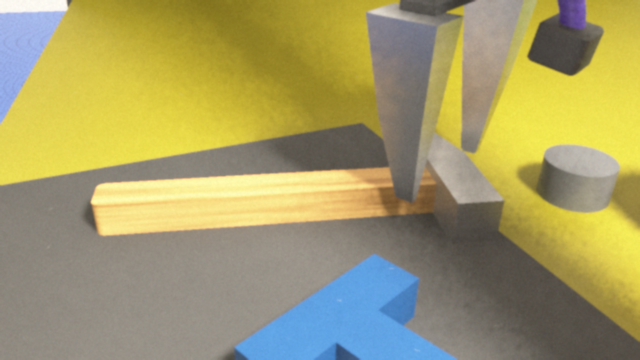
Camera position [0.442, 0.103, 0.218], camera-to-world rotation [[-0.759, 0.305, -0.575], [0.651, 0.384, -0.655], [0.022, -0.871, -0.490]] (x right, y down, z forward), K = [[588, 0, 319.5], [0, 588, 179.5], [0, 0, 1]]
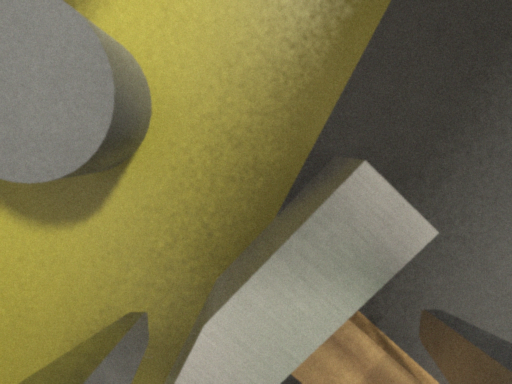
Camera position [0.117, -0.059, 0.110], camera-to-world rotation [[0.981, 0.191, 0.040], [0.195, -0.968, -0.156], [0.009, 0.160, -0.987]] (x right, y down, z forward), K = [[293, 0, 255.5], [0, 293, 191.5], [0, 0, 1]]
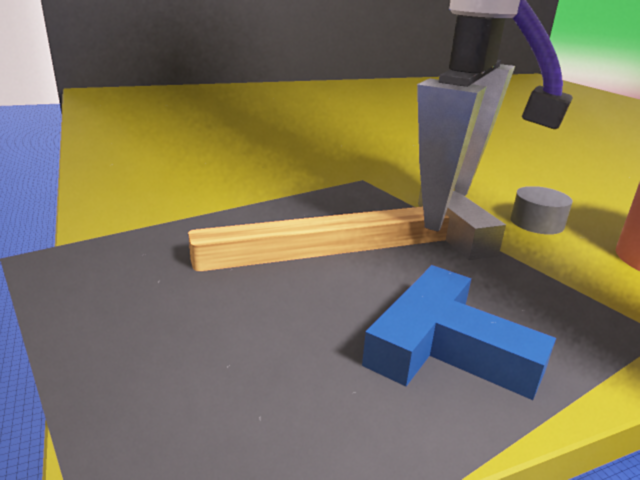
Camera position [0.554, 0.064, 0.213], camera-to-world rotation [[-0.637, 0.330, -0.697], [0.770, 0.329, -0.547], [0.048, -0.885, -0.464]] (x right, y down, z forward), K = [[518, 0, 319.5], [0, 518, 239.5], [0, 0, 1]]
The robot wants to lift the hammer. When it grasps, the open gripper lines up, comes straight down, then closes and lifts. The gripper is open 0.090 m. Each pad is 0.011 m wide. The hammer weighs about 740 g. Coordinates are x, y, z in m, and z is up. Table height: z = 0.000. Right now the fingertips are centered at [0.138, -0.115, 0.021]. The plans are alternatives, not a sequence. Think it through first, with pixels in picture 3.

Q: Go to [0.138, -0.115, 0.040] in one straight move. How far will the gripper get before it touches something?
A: Path of the gripper's tip: [447, 210] to [451, 191]
Height above the table: 0.021 m to 0.040 m
Nothing is in the way.
Answer: All the way

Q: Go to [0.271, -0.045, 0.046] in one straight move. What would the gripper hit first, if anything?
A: Path of the gripper's tip: [447, 210] to [456, 268]
Height above the table: 0.021 m to 0.046 m
After 0.018 m, a finger hits the hammer at [455, 191].
Answer: The hammer
